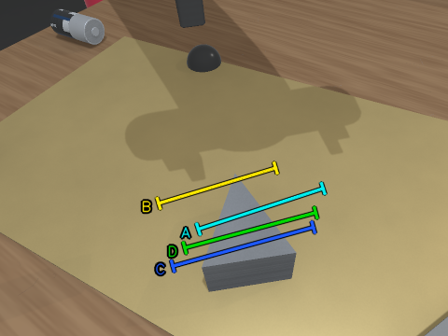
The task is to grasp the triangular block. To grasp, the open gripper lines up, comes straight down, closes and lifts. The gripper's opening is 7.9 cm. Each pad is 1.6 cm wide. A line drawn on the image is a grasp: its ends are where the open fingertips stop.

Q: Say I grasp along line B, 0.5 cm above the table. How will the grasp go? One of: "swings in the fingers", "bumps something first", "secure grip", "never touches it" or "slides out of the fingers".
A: never touches it
